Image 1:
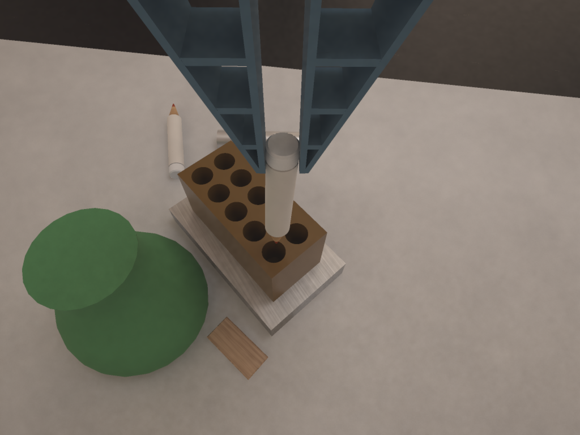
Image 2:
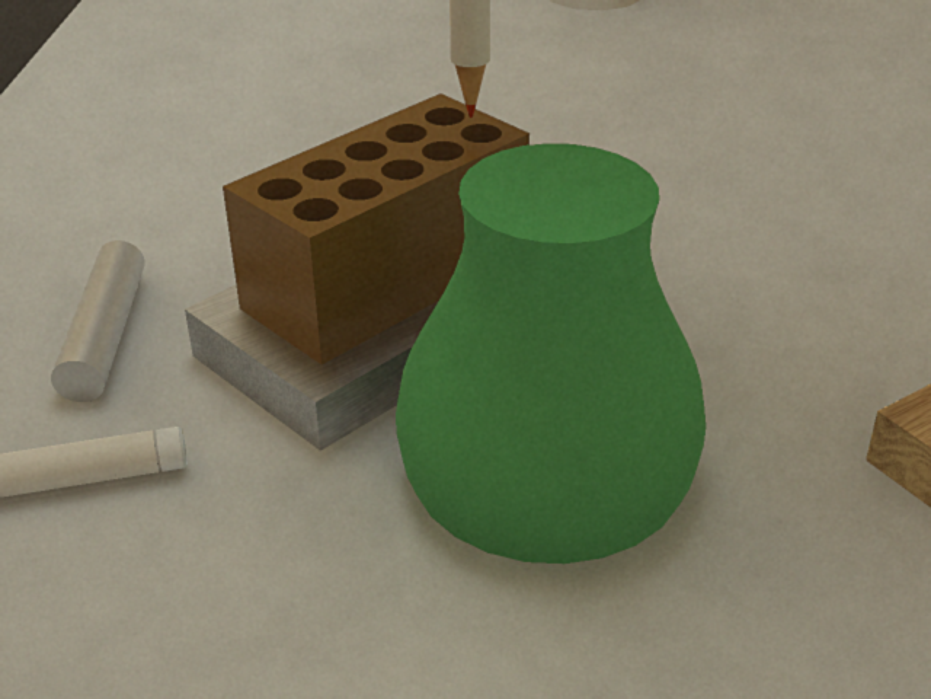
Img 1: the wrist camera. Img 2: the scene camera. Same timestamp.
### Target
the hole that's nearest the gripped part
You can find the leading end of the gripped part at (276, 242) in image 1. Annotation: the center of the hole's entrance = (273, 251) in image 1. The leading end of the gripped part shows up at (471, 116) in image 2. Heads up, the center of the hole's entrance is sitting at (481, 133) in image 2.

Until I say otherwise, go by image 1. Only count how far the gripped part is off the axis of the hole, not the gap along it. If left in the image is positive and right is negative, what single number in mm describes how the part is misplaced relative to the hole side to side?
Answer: -1.8 mm
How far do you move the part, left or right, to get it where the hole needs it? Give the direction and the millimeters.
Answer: 1.8 mm left
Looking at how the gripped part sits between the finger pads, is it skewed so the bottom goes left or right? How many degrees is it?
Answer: 3 degrees left
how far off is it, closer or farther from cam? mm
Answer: farther, 3.6 mm
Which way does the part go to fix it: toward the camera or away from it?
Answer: Toward the camera, 3.6 mm.
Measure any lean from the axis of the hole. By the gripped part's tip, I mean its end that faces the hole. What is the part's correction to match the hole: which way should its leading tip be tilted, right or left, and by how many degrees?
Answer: Right, 2 degrees
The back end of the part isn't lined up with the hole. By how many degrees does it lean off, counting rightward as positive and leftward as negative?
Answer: +2°
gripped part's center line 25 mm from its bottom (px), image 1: (277, 224)
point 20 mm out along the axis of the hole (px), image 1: (273, 238)
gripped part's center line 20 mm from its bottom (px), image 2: (470, 66)
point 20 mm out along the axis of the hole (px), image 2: (481, 84)
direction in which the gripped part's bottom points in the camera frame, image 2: [0.01, 0.82, 0.57]
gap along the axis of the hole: 6.1 mm
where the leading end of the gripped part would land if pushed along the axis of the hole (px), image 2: (471, 131)
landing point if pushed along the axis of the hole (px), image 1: (276, 246)
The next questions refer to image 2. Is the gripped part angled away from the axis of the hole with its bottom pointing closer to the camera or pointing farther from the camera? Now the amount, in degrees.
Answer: 2 degrees closer
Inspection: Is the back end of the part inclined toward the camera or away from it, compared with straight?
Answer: The back end is inclined 2° away from the camera.
